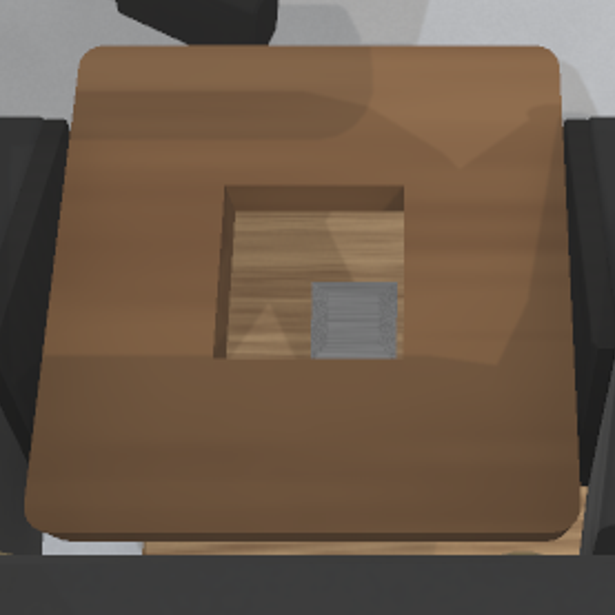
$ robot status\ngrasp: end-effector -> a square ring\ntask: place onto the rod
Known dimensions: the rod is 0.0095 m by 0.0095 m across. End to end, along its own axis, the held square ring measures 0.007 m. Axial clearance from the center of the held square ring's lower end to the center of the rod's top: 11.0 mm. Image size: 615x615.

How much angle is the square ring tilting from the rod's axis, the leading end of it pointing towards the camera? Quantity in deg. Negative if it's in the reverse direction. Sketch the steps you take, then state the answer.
If it were straight, the square ring would be seen about 17° from end-on
It's seen about 20° from end-on
Its rear end leans 20 - 17 = 3° further from the camera, so its leading end points nearer to the camera
=> +3
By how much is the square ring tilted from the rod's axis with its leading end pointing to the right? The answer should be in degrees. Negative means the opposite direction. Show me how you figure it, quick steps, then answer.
Leading end at (317, 292)
10 mm back along its center line: (308, 256)
If it were straight, that would be at (311, 261)
The difference has a component of 2.0 px to the left
At about 10.91 px/mm, that's 2.0 / 10.91 = 0.2 mm
Its rear end leans asin(0.2 / 10) = 1° that way, so its leading end points to the right
=> +1
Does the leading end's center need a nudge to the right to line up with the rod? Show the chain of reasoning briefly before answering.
Leading end at (317, 292), rod at (353, 318)
Gap along the axis ≈ 11.0 mm
Pushed straight on, it lands at (323, 320)
Its miss has a component of 29.8 px to the left
Scale that way ≈ 9.15 px/mm
Offset = 29.8 / 9.15 = 3.3 mm
=> Yes
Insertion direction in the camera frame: [-0.03, 0.31, 0.95]
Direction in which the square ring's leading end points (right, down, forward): [0.00, 0.36, 0.93]
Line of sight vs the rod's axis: 15°
